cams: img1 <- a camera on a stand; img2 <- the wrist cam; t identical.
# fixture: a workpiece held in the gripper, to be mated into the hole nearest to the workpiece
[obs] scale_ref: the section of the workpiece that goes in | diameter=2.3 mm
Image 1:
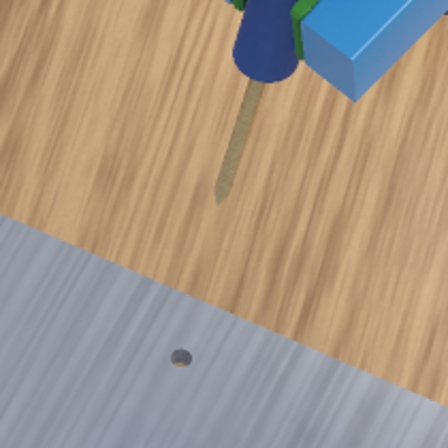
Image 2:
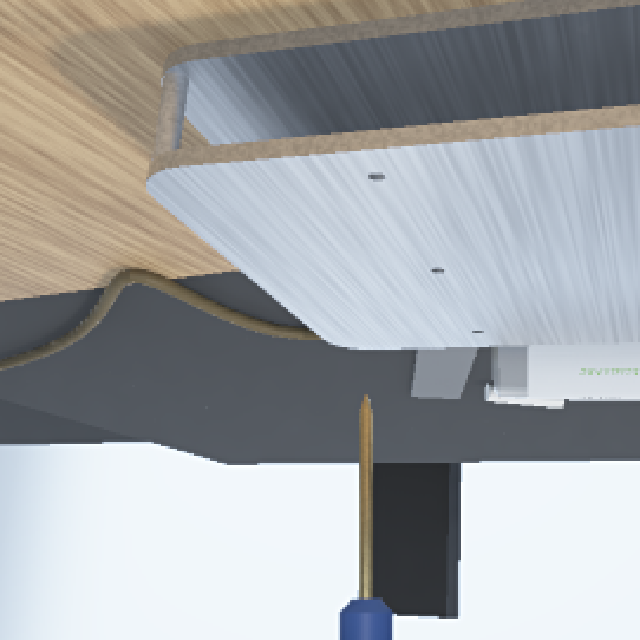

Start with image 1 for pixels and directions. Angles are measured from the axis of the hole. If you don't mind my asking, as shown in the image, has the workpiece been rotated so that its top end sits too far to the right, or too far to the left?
Its top end sits 2.6° too far to the right.
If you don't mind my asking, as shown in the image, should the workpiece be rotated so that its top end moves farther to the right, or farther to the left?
Its top end should move 2.6° farther to the left.
